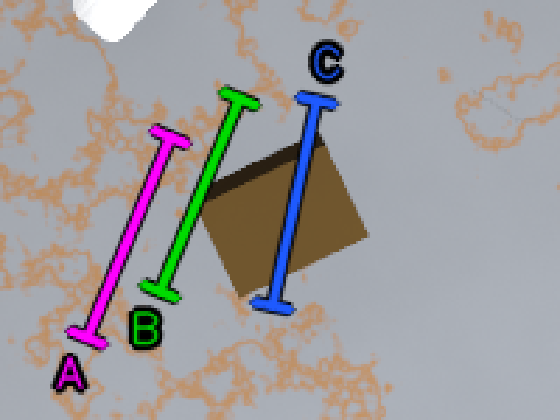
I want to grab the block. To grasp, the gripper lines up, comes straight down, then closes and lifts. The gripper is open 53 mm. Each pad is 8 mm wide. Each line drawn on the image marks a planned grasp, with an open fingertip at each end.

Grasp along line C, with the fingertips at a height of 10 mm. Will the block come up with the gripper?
Yes.
